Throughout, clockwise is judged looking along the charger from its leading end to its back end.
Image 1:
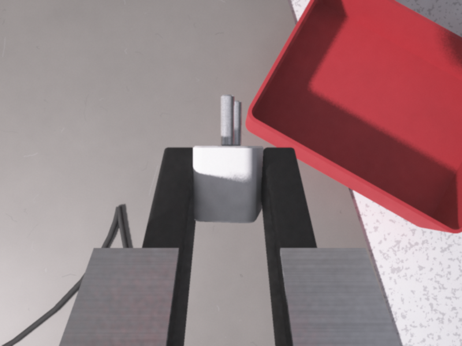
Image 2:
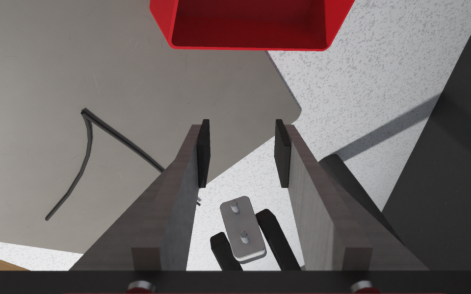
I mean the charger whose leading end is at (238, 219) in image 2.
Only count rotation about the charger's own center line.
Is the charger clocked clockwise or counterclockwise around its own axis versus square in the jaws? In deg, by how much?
Clockwise, 9 deg
